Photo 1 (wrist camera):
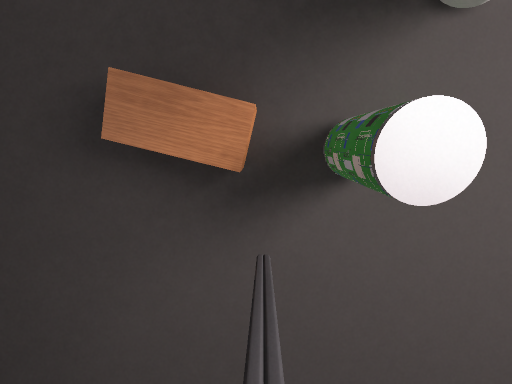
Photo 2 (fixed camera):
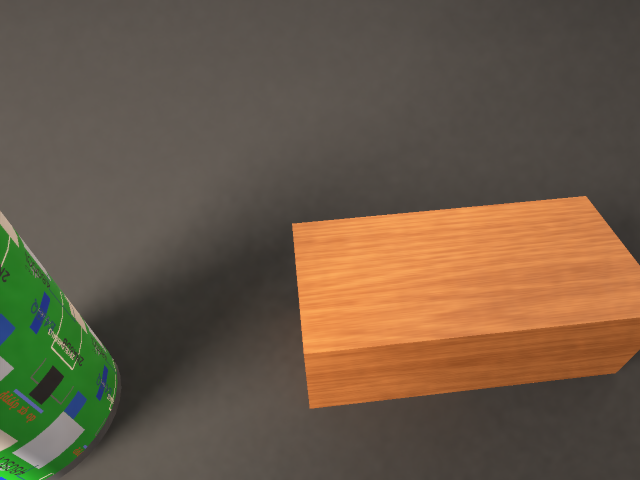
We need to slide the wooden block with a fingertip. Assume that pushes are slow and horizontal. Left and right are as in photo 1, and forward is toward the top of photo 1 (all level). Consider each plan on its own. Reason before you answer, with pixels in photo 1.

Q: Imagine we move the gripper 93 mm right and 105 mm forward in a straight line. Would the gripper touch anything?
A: Path of the gripper's tip: (263, 258) to (450, 68)
Height above the table: 138 mm to 138 mm
Nothing is in the way.
Answer: No.

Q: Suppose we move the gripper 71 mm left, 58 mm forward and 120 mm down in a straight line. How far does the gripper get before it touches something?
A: Path of the gripper's tip: (263, 258) to (195, 153)
Height above the table: 138 mm to 17 mm
After 118 mm, a finger hits the wooden block at (207, 164).
Answer: About 118 mm

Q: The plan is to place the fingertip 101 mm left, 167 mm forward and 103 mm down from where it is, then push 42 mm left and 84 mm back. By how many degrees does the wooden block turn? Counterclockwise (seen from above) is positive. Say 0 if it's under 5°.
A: Center of mass: (184, 123)
Path: (150, 30) to (115, 127)
Looking along the push, its line passes 55 mm right of the center of mass.
Pushing on the right turns it counterclockwise.
Answer: 37
